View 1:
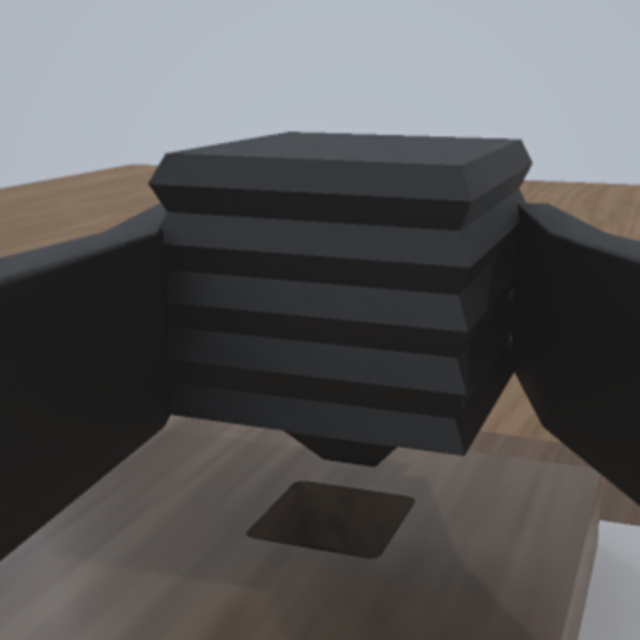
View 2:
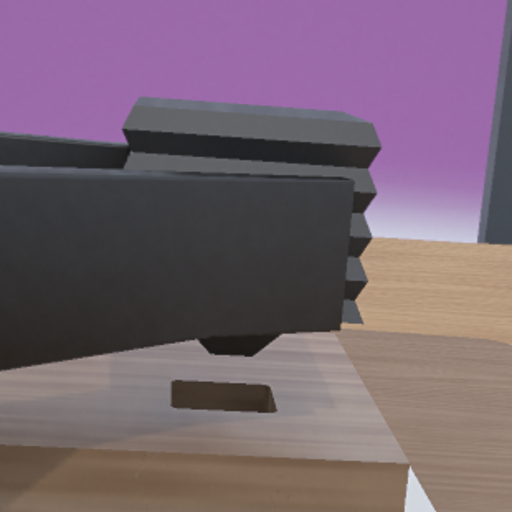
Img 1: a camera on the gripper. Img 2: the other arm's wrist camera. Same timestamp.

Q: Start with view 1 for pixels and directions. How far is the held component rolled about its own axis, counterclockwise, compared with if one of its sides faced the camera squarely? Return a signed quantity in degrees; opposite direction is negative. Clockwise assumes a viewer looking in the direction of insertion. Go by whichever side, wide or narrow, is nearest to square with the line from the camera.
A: -19

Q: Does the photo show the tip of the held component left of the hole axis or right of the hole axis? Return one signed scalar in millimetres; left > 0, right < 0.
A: -3.0

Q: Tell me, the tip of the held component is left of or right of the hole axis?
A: Right

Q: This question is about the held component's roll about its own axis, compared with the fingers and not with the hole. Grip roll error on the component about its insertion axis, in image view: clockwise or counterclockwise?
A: clockwise

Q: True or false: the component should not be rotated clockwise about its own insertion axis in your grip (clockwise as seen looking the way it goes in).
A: True

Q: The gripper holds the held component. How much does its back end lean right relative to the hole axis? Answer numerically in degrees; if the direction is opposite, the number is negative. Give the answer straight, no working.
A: 0

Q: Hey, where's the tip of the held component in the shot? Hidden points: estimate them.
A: (357, 452)

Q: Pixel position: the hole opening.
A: (333, 516)

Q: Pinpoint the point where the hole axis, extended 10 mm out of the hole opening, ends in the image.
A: (333, 442)

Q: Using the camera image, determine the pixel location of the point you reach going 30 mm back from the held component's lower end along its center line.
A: (359, 217)

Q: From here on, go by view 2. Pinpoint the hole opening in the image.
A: (222, 395)

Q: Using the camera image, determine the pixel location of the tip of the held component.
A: (230, 350)

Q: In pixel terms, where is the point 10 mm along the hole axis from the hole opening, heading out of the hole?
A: (226, 338)

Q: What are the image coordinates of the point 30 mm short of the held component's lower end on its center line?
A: (243, 165)

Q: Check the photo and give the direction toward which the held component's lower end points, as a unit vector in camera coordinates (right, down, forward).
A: [-0.07, 0.95, 0.29]

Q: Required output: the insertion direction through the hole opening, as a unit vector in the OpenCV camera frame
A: [-0.07, 0.96, 0.29]

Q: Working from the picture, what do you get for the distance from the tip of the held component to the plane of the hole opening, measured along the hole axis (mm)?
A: 8.7 mm

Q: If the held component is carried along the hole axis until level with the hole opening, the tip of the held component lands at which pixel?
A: (227, 401)

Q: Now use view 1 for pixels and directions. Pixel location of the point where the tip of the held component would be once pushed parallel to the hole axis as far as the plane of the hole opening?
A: (357, 517)

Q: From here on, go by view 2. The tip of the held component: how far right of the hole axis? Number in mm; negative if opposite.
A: 0.9
